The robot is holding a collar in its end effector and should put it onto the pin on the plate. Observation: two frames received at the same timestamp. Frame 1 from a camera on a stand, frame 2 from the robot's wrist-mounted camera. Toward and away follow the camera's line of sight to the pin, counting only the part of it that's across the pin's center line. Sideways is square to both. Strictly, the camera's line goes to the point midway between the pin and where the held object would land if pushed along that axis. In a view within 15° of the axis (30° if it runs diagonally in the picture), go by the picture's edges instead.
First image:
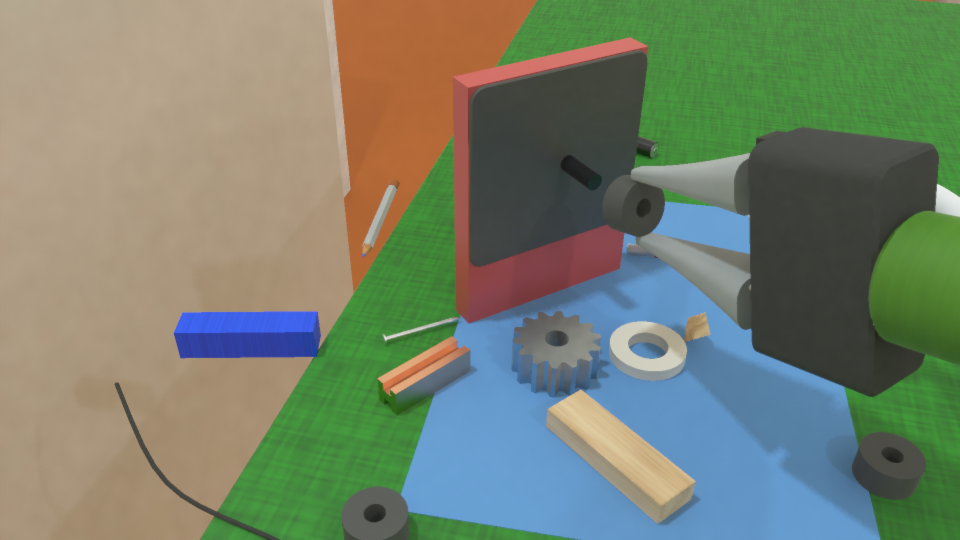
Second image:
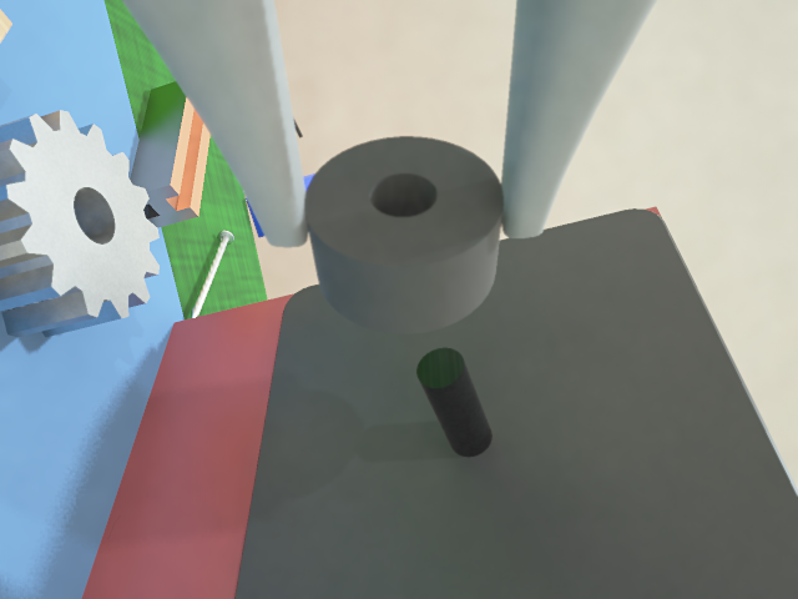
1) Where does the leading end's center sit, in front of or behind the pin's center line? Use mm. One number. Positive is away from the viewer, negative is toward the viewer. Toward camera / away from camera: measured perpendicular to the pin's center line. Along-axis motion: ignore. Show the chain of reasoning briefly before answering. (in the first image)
The first image: leading end at (623, 202), pin at (594, 182)
The second image: leading end at (406, 264), pin at (440, 367)
Let g be the gap along the axis, d the offset away from the first image's camera, and s the offset downward in the first image
s ≈ -0.1 mm
In the first image it looks 19.3 mm out along the axis: 0.74 g + 0.67 d = 19.3
In the second image it looks 18.8 mm out along the axis: 0.64 g - 0.42 d + 0.64 s = 18.8
Solving: g = 28.0 mm, d = -2.2 mm
=> -2.2

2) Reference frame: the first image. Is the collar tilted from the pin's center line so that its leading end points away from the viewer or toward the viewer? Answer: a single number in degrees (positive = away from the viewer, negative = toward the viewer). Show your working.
Leading end at (623, 202)
10 mm back along its center line: (636, 206)
If it were straight, that would be at (635, 211)
The difference has a component of 1.5 px toward the viewer
At about 1.17 px/mm, that's 1.5 / 1.17 = 1.3 mm
Its tail end leans asin(1.3 / 10) = 7° that way, so its leading end points away from the viewer
=> 7

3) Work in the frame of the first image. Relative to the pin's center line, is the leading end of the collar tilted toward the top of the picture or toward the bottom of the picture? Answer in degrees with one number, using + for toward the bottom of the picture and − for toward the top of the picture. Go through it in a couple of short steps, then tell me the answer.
Leading end at (623, 202)
10 mm back along its center line: (636, 206)
If it were straight, that would be at (635, 211)
The difference has a component of 4.6 px toward the top of the picture
At about 1.87 px/mm, that's 4.6 / 1.87 = 2.5 mm
Its tail end leans asin(2.5 / 10) = 14° that way, so its leading end points toward the bottom of the picture
=> 14
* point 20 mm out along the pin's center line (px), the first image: (616, 198)
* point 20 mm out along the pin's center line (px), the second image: (411, 302)
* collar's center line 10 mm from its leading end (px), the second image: (404, 222)
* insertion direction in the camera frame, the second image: [0.30, 0.68, 0.67]
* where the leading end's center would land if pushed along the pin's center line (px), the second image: (446, 360)
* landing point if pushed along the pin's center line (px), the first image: (593, 181)

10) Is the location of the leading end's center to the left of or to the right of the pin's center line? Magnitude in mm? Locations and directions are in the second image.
1.7 mm right

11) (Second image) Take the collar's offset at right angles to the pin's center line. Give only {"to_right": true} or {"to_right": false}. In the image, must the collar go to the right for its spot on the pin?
{"to_right": false}
